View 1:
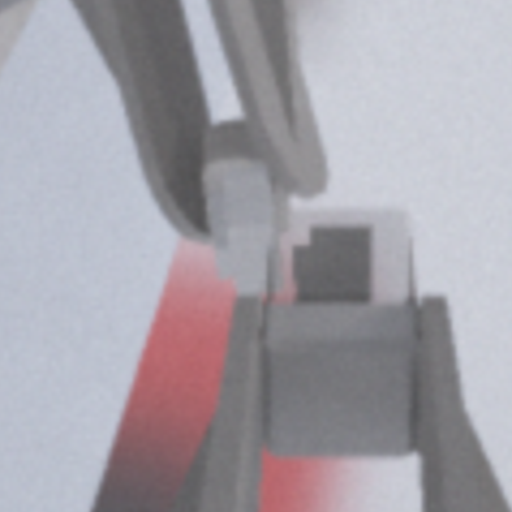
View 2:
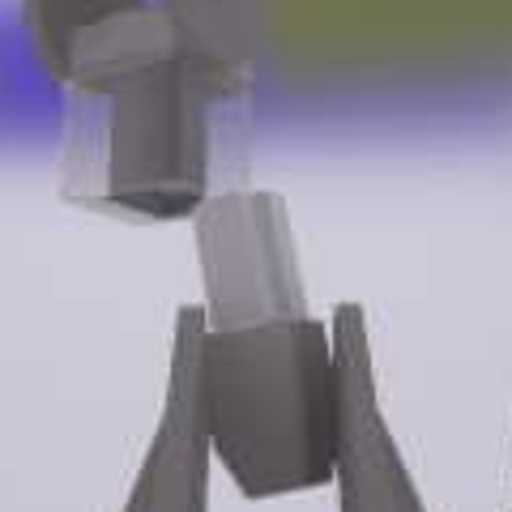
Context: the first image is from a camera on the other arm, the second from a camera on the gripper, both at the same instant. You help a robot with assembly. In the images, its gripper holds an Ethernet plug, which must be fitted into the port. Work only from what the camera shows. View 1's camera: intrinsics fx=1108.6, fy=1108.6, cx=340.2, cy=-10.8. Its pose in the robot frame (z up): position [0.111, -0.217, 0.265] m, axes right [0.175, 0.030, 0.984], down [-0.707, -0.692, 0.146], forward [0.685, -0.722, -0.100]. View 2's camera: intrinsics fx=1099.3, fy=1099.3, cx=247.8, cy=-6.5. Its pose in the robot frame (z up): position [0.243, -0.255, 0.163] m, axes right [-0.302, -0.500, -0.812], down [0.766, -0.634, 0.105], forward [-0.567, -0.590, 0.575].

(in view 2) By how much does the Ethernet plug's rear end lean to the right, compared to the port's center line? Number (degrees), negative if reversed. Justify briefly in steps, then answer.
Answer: Tip at (235, 203)
30 mm back along its center line: (285, 463)
If it were straight, that would be at (236, 469)
The difference has a component of 48.4 px to the right
At about 8.93 px/mm, that's 48.4 / 8.93 = 5.4 mm
Its rear end leans asin(5.4 / 30) = 10° that way, so its tip points to the left
=> 10
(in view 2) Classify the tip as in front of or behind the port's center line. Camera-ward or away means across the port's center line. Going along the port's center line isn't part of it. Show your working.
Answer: View 2: tip at (235, 203), port at (158, 204)
View 1: tip at (256, 259), port at (340, 265)
Let g be the gap along the axis, d the offset away from view 2's camera, and s the offset to the right in view 2
s ≈ 9.7 mm
In view 2 it looks -0.2 mm out along the axis: 0.97 g + 0.24 d - 0.01 s = -0.2
In view 1 it looks 0.8 mm out along the axis: 0.65 g - 0.64 d - 0.41 s = 0.8
Solving: g = 1.4 mm, d = -6.1 mm
=> in front
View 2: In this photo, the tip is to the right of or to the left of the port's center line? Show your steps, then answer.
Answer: Tip at (235, 203), port at (158, 204)
Gap along the axis ≈ 1.4 mm
Pushed straight in, it lands at (235, 192)
Its miss has a component of 77.0 px to the right
Scale that way ≈ 7.95 px/mm
Offset = 77.0 / 7.95 = 9.7 mm
=> right
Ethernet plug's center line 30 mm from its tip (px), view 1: (241, 151)
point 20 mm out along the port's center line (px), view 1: (340, 176)
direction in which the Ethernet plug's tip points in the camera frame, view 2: [-0.19, -0.90, 0.40]
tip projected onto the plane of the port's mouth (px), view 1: (255, 266)
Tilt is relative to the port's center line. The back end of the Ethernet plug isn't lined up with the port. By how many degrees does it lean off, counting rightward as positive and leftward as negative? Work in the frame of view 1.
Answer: -8°
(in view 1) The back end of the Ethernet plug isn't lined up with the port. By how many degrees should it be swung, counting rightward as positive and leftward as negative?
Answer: +8°
